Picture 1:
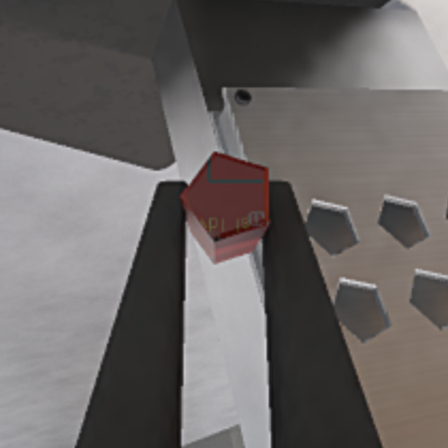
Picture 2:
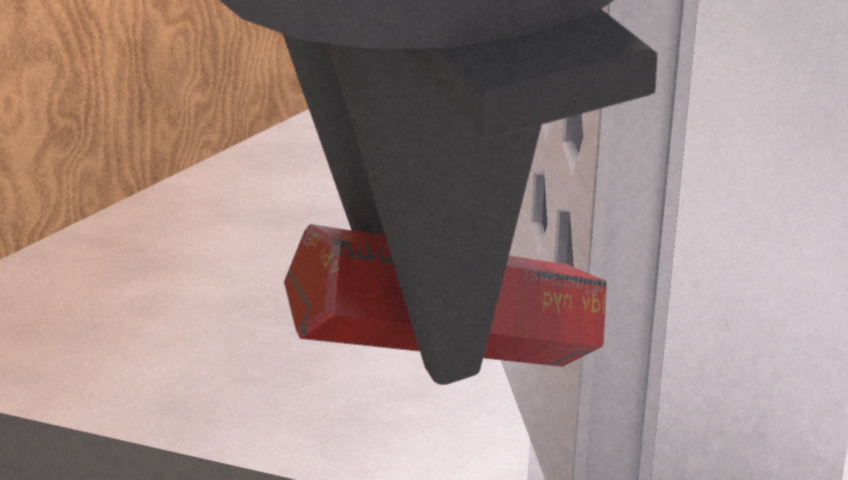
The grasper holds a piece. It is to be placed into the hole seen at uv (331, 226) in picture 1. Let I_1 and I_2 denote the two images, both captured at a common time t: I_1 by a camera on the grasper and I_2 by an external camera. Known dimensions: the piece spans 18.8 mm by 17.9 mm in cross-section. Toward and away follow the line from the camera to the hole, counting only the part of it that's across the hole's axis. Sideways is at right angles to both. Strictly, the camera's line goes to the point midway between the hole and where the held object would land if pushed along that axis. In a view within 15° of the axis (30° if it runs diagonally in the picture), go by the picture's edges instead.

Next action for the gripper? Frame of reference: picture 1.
Tilt the piece's back end 27° away from the viewer, pivoting on its leading end. Twist it 11° anticlockwise, as seen from its back end. Shift the piece 23.0 mm to the right and 31.1 mm away from the viewer. Then slide it straight in.
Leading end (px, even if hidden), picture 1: (224, 232)
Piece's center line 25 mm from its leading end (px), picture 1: (226, 218)
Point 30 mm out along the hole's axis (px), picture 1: (380, 177)
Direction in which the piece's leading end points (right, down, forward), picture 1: [0.00, 0.23, 0.97]
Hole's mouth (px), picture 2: (563, 250)
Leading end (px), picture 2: (580, 315)
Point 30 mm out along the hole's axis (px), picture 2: (421, 250)
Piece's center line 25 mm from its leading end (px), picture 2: (467, 300)
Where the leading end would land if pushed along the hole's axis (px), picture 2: (606, 315)
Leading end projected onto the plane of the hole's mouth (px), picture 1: (219, 239)
